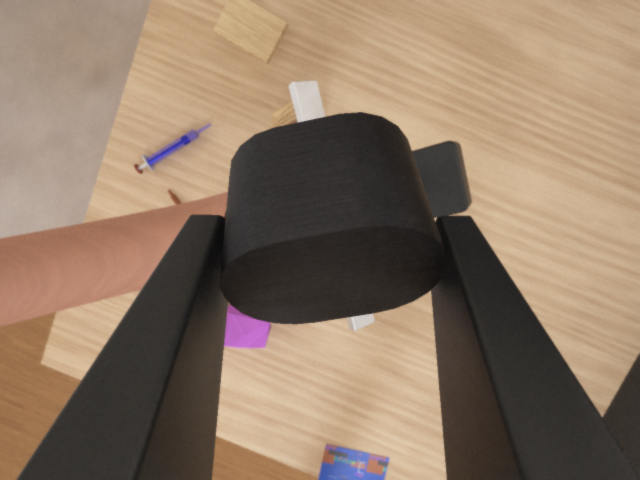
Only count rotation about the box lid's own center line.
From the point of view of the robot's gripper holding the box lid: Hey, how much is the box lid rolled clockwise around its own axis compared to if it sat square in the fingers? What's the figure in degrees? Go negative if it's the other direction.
-10
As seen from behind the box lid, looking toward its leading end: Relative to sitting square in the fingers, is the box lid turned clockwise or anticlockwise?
anticlockwise
